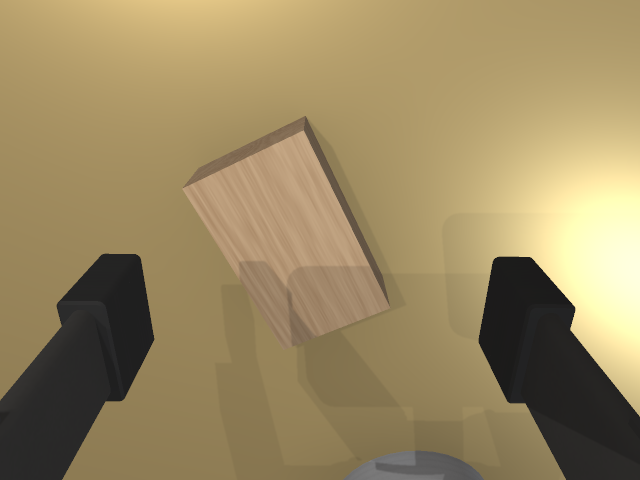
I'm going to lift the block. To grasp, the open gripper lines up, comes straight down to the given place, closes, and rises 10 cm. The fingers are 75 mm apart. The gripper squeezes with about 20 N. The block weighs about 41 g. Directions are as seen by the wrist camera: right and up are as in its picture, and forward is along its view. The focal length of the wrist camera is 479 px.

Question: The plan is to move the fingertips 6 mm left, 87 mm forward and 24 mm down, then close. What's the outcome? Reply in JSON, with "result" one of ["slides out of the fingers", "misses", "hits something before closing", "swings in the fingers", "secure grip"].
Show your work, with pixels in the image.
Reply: Open fingertips: (211, 331) and (396, 332)
Their height above the table: 7 mm
Way in: clear.
The fingers overlap it by 16 mm from their tips.
They meet a corner or a slope.
That's too steep for friction to hold.
Answer: {"result": "slides out of the fingers"}

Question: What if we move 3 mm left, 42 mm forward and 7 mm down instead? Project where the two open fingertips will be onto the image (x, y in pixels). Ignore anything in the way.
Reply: (186, 304) and (427, 306)

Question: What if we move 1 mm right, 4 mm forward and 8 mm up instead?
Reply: (156, 264) and (481, 266)

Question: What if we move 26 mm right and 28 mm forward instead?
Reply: (276, 287) and (541, 288)

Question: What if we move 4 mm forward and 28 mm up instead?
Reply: (154, 178) and (478, 181)

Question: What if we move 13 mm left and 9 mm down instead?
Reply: (88, 340) and (424, 342)

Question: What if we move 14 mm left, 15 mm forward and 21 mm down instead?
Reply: (114, 375) and (409, 377)

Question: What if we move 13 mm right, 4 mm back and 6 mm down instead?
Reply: (200, 330) and (549, 332)

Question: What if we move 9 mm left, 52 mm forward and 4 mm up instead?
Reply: (177, 269) and (403, 271)
